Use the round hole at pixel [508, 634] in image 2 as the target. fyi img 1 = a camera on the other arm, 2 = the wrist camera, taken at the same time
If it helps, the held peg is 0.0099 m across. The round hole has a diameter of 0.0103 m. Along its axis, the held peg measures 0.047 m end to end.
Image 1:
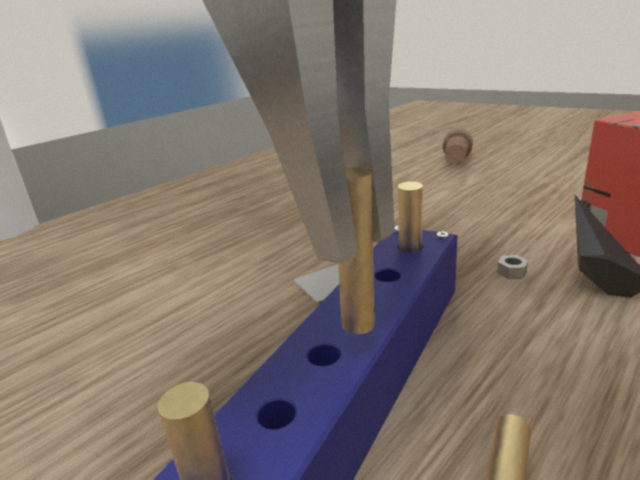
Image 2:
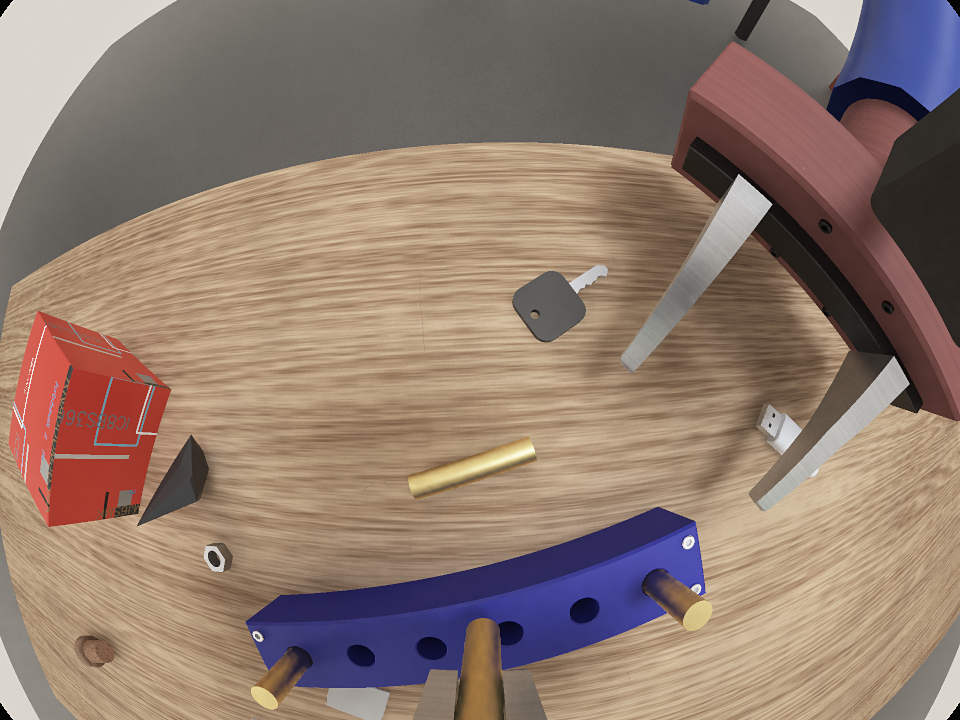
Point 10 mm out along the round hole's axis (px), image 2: (510, 650)
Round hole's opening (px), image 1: (323, 354)
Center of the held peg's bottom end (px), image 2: (483, 631)
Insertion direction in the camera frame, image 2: [0.00, 0.19, 0.98]
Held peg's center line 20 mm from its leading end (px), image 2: (481, 668)
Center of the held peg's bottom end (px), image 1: (358, 324)
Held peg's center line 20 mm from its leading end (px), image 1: (355, 265)
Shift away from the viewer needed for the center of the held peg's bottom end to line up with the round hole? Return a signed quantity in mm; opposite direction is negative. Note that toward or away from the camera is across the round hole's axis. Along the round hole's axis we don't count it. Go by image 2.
+8.2
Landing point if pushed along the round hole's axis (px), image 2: (482, 616)
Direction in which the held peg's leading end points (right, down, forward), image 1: [0.07, 0.91, 0.42]
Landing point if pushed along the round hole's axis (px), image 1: (359, 350)
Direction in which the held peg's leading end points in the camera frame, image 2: [0.03, 0.19, 0.98]
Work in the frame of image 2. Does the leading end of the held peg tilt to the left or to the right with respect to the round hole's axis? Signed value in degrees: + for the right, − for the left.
+1
